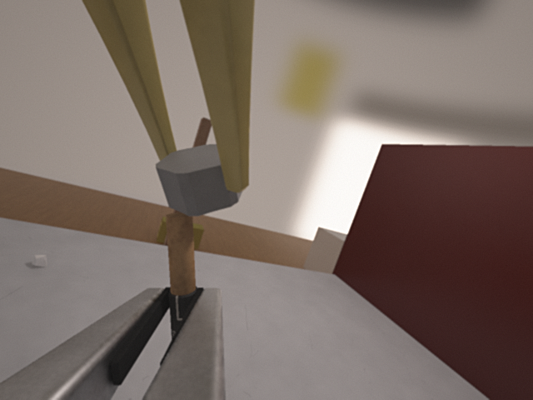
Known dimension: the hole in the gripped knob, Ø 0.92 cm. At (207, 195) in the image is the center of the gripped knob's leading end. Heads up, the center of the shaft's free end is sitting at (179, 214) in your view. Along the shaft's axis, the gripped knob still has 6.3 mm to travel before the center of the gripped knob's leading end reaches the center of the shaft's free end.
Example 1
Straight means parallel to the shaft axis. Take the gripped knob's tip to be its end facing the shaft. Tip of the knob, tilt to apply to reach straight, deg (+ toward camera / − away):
18.5°
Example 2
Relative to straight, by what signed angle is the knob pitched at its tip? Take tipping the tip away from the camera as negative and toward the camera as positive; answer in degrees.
-18.5°
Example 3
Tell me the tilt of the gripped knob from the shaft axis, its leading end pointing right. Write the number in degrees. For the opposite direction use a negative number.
+11.0
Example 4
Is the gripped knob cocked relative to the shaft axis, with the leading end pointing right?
Yes
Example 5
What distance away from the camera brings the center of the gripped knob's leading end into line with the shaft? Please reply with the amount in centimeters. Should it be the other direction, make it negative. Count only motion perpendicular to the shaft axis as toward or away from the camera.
-0.11
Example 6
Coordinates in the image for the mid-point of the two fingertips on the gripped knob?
(202, 179)
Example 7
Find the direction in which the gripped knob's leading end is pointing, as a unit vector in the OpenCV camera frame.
[0.09, 0.86, 0.49]
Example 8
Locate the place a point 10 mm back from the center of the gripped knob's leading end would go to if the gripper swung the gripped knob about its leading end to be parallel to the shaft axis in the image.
(206, 168)
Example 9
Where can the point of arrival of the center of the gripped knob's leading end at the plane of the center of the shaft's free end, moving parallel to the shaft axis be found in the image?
(208, 212)
